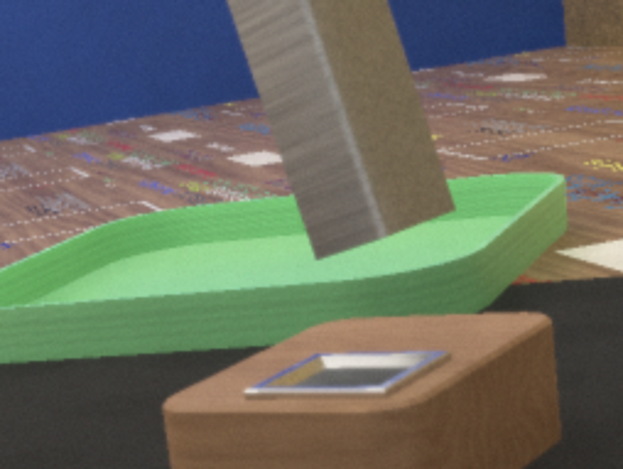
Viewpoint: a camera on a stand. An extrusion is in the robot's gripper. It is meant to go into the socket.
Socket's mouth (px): [348, 370]
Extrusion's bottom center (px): [385, 235]
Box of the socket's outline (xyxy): [274, 355, 421, 384]
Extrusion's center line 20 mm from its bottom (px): [350, 131]
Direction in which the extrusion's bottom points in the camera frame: [0.34, 0.93, 0.14]
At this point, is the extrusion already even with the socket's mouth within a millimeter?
No
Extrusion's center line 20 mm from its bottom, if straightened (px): [374, 125]
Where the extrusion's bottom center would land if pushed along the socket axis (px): [398, 361]
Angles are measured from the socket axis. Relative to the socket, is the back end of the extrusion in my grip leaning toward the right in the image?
No
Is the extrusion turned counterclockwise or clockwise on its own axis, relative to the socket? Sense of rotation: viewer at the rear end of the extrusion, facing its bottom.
Clockwise
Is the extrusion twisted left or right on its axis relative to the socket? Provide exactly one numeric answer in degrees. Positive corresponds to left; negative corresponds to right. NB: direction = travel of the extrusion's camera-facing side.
20.1
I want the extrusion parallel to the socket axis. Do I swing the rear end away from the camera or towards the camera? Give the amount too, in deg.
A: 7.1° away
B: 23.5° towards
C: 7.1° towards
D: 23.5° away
C
